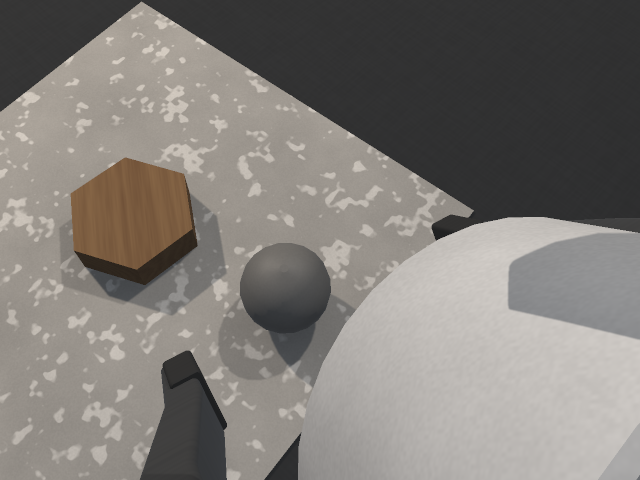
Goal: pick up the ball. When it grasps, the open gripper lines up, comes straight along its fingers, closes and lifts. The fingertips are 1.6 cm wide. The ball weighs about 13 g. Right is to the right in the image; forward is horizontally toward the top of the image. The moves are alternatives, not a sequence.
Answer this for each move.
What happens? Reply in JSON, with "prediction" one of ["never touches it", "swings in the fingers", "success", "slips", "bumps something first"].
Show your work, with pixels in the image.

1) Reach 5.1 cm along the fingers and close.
Open fingertips: [179, 329] and [374, 231]
Their height above the table: 2.4 cm
Way in: clear.
The fingers overlap it by 1.4 cm from their tips.
Width at the pads: 3.2 cm
Once gripped, the pads press on it about 15° from head-on.
Weight: about 13 g
Center of mass: [285, 287]
The pads can hold that.
Answer: {"prediction": "success"}

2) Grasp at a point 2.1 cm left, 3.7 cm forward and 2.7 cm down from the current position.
Open fingertips: [163, 294] and [365, 196]
Their height above the table: 3.6 cm
Way in: clear.
The fingers overlap it by 0.5 cm from their tips.
They meet a corner or a slope.
That's too steep for friction to hold.
Answer: {"prediction": "slips"}

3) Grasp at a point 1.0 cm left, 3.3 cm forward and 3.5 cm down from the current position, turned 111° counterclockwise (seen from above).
Open fingertips: [215, 202] and [385, 329]
Their height above the table: 2.7 cm
Way in: clear.
The fingers overlap it by 0.5 cm from their tips.
They meet a corner or a slope.
That's too steep for friction to hold.
Answer: {"prediction": "slips"}

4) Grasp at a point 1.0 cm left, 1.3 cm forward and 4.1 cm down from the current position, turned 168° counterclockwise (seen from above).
Open fingertips: [185, 351] and [401, 289]
Their height above the table: 2.1 cm
Way in: clear.
The fingers overlap it by 2.3 cm from their tips.
Width at the pads: 3.2 cm
Once gripped, the pads press on it about 20° from head-on.
Weight: about 13 g
Center of mass: [285, 287]
The pads can hold that.
Answer: {"prediction": "success"}

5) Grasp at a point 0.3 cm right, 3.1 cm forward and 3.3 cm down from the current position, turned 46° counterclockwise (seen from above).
Open fingertips: [303, 371] and [355, 174]
Their height above the table: 2.9 cm
Way in: clear.
Between the pads: nothing. They close 0.2 cm short of it.
Answer: {"prediction": "never touches it"}
